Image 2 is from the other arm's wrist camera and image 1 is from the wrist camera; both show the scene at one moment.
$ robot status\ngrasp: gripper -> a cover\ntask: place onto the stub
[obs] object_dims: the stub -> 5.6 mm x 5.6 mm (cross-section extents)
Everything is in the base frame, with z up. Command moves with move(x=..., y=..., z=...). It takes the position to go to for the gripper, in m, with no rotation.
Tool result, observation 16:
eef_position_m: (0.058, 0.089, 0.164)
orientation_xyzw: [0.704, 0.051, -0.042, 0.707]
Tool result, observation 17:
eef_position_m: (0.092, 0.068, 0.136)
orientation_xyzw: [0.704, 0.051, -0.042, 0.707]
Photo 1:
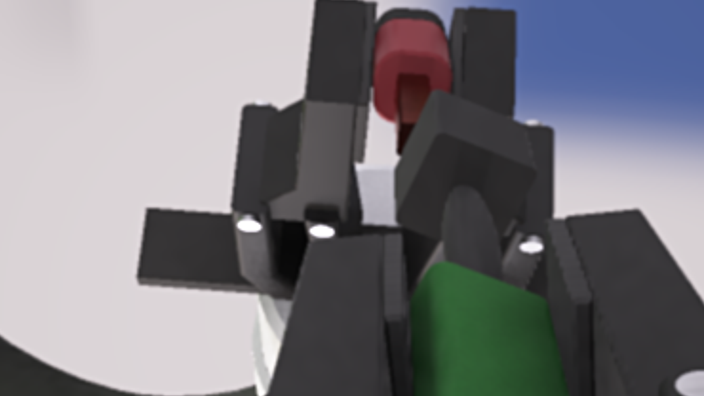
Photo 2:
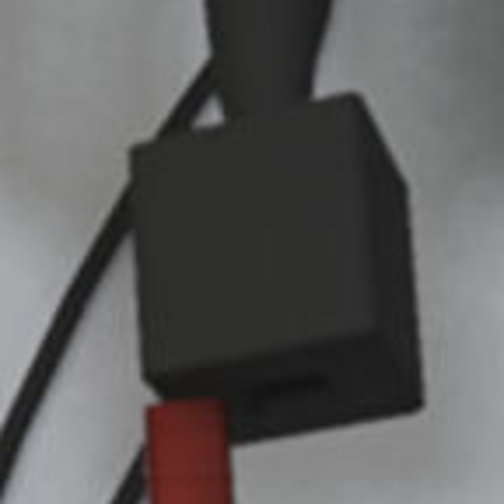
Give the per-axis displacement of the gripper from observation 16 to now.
(0.034, -0.021, -0.028)
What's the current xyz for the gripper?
(0.092, 0.068, 0.136)
